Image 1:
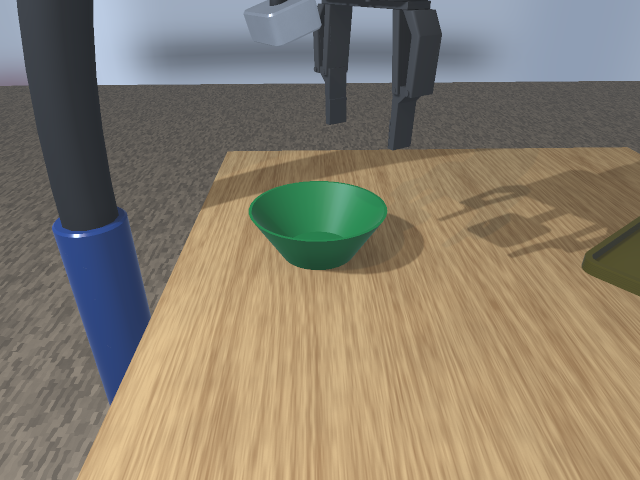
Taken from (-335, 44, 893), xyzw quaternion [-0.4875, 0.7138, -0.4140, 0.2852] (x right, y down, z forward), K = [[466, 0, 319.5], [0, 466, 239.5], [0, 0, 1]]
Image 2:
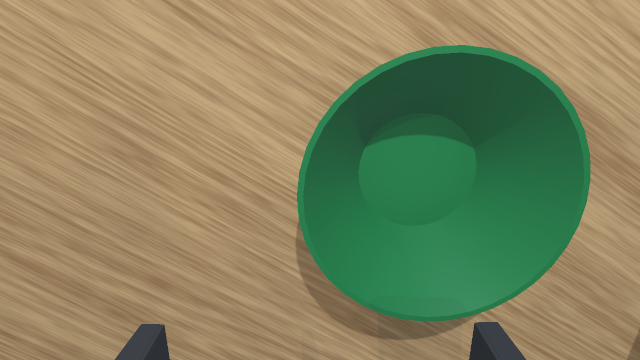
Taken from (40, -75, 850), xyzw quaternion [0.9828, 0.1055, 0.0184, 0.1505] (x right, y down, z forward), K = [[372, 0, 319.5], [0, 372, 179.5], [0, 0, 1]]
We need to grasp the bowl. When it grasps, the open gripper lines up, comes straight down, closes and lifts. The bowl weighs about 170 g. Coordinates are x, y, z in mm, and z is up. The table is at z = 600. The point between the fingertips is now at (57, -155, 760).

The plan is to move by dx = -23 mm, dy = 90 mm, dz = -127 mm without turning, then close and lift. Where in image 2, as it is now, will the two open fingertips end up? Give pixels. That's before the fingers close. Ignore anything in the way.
(231, 42) and (394, 41)

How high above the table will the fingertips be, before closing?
33 mm

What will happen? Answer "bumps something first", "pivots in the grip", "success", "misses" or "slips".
bumps something first

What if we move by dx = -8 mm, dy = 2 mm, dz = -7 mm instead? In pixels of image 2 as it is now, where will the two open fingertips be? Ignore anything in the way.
(153, 327) and (439, 326)
